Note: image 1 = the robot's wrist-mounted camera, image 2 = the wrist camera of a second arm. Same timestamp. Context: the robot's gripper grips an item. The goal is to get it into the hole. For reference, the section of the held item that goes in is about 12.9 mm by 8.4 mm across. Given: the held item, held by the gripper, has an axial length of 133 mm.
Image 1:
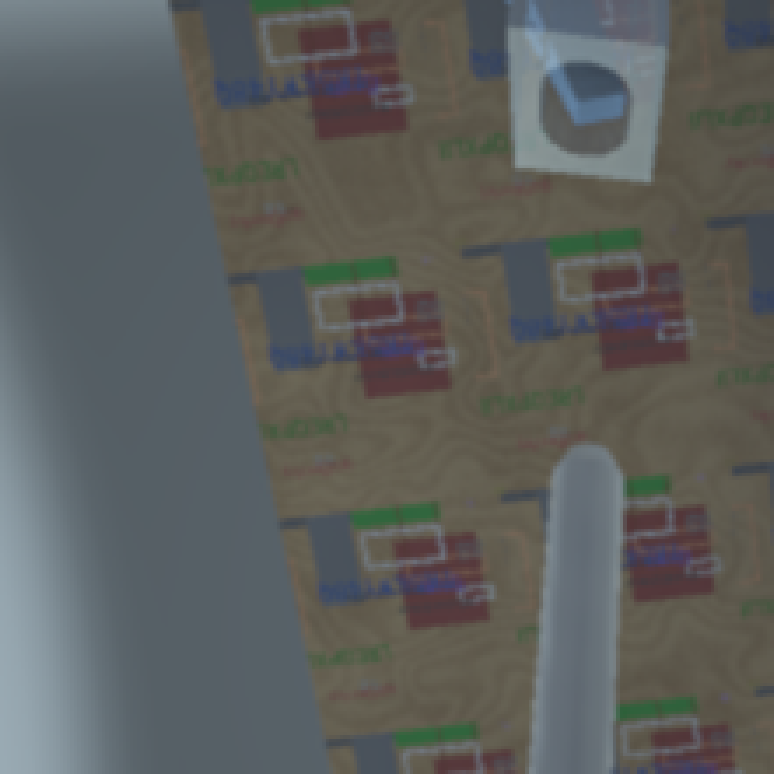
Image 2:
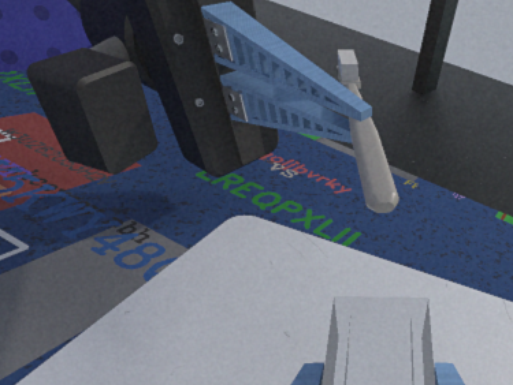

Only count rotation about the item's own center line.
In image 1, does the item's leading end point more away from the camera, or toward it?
Away
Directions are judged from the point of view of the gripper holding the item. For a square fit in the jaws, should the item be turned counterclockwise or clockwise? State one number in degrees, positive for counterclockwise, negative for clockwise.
-0.4
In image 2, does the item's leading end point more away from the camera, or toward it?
Toward
